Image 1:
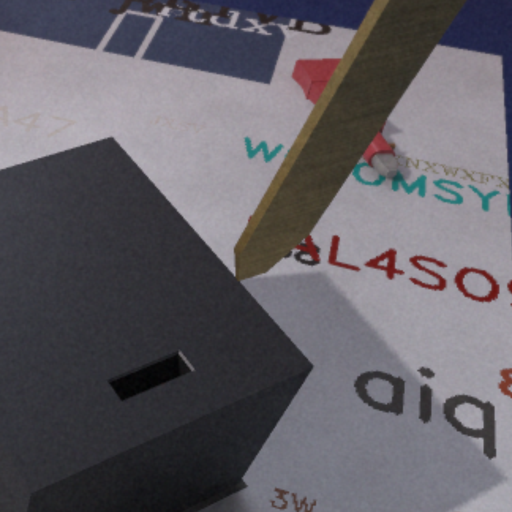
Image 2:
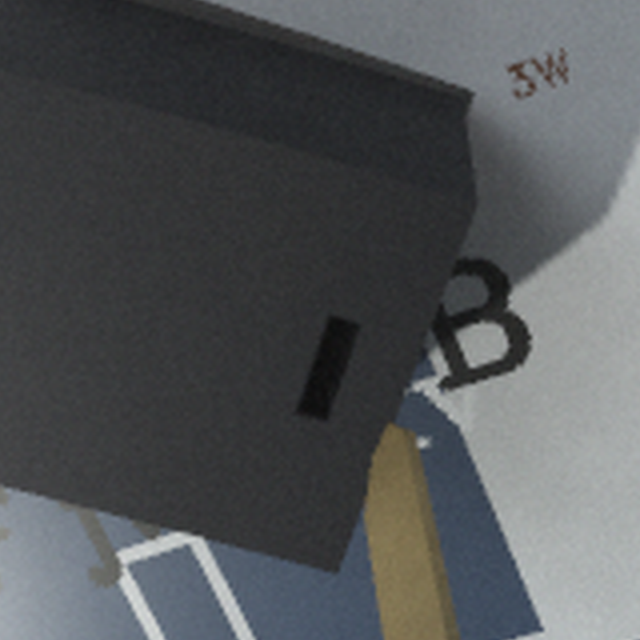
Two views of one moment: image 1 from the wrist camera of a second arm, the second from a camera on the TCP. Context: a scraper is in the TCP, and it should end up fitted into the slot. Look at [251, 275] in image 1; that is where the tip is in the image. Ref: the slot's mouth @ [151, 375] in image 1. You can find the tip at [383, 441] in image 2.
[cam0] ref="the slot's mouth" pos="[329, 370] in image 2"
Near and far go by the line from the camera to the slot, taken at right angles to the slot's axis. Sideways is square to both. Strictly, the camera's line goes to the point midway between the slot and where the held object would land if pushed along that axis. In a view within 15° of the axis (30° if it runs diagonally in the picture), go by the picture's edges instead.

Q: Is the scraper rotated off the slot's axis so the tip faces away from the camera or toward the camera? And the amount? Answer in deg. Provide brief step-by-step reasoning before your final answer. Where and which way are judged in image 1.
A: If it were straight, the scraper would be seen about 46° from end-on
It's seen about 43° from end-on
Its tail end leans 46 - 43 = 3° toward the camera, so its tip points away from the camera
So: away, 3 degrees
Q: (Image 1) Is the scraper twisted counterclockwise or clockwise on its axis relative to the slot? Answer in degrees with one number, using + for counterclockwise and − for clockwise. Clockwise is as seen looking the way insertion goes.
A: -3
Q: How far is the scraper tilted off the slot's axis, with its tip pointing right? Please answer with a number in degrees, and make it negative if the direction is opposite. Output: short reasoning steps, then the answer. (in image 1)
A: Tip at [251, 275]
30 mm back along its center line: [344, 125]
If it were straight, that would be at [328, 112]
The difference has a component of 19.3 px right
At about 8.68 px/mm, that's 19.3 / 8.68 = 2.2 mm
Its tail end leans asin(2.2 / 30) = 4° that way, so its tip points left
So: -4
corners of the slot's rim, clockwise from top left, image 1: [109, 381], [179, 352], [192, 369], [122, 399]
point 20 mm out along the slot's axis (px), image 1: [179, 303]
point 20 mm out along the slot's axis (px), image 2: [326, 441]
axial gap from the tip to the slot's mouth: 29.0 mm
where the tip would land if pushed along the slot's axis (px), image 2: [381, 337]
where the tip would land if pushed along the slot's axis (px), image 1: [199, 384]
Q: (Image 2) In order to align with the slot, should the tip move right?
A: no
